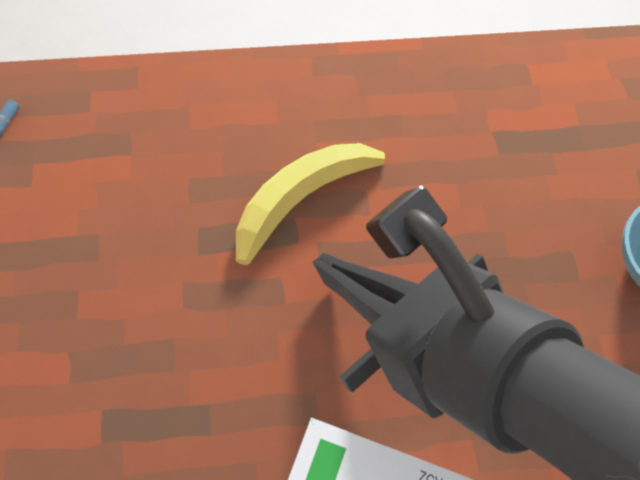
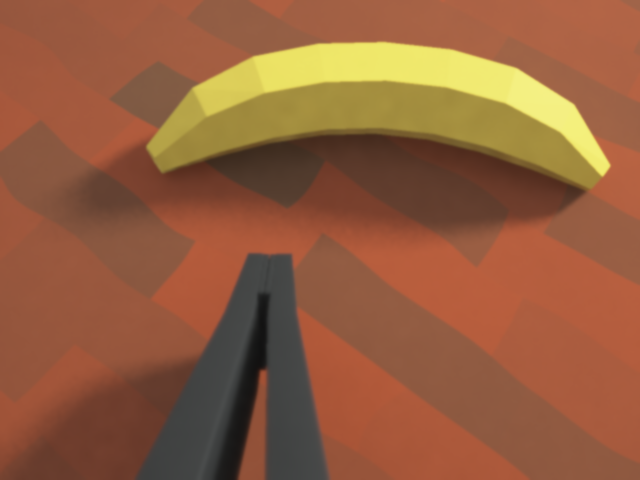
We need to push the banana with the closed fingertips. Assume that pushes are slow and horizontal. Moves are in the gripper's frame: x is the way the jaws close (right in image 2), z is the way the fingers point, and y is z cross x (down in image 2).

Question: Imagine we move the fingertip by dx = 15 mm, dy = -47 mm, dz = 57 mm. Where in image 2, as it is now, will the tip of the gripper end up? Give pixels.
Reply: (325, 78)

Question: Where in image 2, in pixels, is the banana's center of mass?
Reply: (379, 106)

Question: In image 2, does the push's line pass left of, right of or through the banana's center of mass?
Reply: Left of it

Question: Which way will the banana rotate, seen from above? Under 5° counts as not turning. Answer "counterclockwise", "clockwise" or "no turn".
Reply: clockwise

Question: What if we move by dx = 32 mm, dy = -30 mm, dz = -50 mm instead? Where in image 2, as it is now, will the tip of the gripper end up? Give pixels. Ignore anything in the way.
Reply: (450, 298)

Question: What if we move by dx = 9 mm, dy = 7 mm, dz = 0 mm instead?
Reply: (305, 314)

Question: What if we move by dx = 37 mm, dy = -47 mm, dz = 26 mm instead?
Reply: (407, 95)

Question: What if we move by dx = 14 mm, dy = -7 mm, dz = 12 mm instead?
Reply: (321, 246)

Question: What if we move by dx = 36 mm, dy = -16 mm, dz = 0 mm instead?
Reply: (410, 237)
